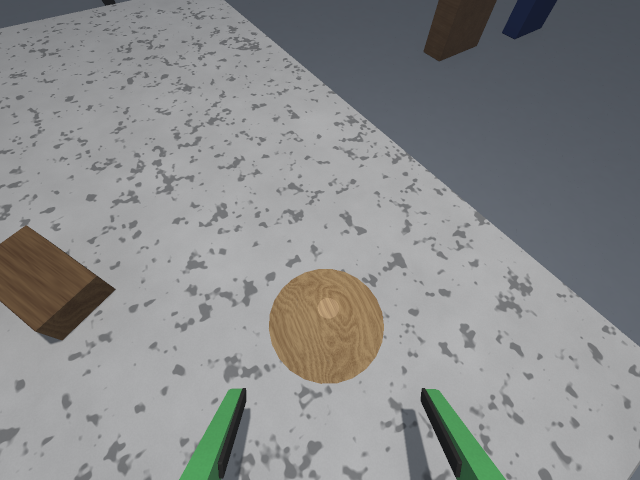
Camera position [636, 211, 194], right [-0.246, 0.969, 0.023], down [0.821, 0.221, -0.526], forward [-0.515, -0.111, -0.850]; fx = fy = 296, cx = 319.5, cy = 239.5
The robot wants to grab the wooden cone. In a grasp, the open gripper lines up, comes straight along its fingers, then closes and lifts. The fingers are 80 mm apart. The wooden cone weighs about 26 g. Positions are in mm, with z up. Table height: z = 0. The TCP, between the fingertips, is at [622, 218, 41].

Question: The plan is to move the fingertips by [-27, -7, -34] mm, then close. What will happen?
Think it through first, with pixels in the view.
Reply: Open fingertips: [262, 346] and [394, 346]
Their height above the table: 8 mm
Way in: clear.
The fingers overlap it by 7 mm from their tips.
They meet a corner or a slope.
That's too steep for friction to hold.
Answer: It slips out of the fingers as they lift.
